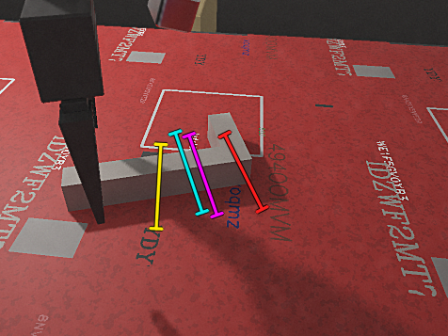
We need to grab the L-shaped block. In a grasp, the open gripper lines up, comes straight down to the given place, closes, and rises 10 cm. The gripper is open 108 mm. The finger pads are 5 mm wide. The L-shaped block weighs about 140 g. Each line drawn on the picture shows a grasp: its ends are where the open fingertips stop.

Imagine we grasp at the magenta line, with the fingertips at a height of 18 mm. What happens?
It's held firmly, and lifts cleanly.
